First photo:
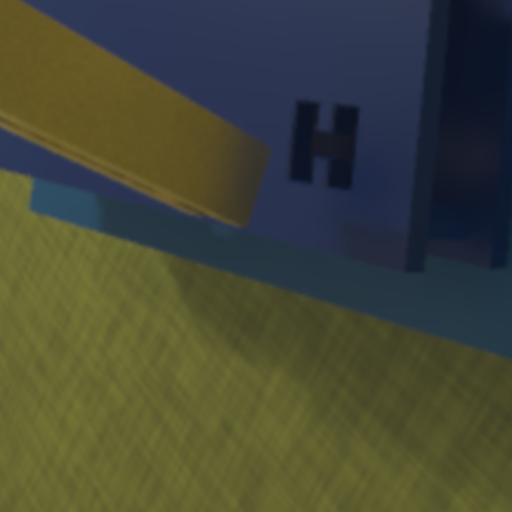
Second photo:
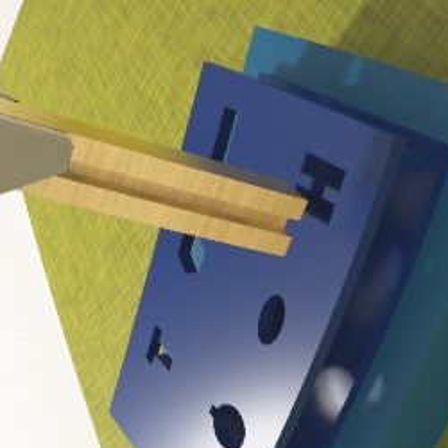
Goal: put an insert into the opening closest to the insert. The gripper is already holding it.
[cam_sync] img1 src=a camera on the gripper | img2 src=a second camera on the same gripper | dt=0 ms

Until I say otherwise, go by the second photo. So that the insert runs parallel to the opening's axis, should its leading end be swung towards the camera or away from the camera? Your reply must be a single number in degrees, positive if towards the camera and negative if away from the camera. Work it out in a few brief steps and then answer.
If it were straight, the insert would be seen about 45° from end-on
It's seen about 59° from end-on
Its tail end leans 59 - 45 = 14° away from the camera, so its leading end points towards the camera
So: -14

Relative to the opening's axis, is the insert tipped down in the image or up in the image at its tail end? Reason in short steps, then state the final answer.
Leading end at (283, 217)
30 mm back along its center line: (133, 177)
If it were straight, that would be at (146, 214)
The difference has a component of 36.9 px up in the image
At about 6.17 px/mm, that's 36.9 / 6.17 = 6.0 mm
Its tail end leans asin(6.0 / 30) = 12° that way, so its leading end points down in the image
So: up

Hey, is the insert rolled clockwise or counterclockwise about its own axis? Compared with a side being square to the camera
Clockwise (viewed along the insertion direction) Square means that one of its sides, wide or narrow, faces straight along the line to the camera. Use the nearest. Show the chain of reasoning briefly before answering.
Across its leading end, its midline runs from (272, 243) to (294, 190)
Square to the camera, that would run from (275, 246) to (291, 188)
So it's rolled about 15° clockwise
So: clockwise

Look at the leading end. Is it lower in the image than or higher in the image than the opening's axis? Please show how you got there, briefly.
Leading end at (283, 217), opening at (316, 187)
Gap along the axis ≈ 13.7 mm
Pushed straight in, it lands at (331, 217)
Its miss has a component of 29.2 px down in the image
Scale that way ≈ 4.93 px/mm
Offset = 29.2 / 4.93 = 5.9 mm
So: lower

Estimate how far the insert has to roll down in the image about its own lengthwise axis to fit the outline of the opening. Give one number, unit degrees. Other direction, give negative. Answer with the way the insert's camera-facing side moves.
0

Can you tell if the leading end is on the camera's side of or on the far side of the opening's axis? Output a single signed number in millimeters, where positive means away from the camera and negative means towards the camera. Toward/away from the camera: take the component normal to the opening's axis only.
-4.3
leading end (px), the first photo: (228, 181)
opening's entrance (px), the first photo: (321, 144)
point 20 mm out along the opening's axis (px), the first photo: (218, 136)
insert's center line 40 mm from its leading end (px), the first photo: (11, 68)
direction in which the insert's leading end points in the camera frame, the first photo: [0.64, 0.40, 0.66]
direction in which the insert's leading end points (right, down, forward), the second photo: [0.92, 0.27, 0.28]
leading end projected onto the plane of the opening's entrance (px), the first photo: (296, 184)

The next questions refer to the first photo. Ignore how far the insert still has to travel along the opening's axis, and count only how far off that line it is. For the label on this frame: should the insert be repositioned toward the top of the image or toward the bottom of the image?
Top
